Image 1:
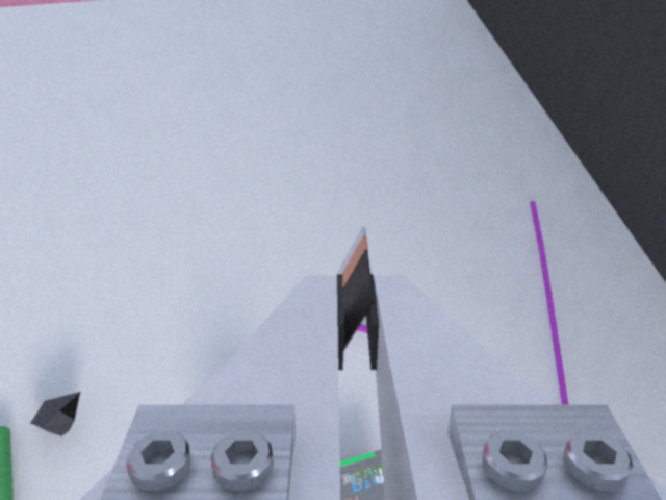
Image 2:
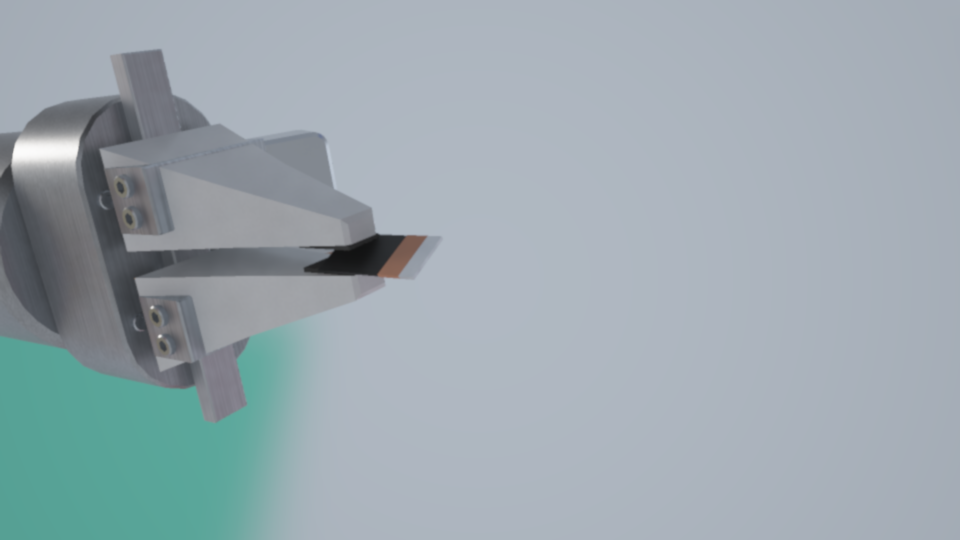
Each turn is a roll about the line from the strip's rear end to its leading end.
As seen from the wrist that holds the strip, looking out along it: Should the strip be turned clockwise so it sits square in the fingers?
No
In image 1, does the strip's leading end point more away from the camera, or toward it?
Away
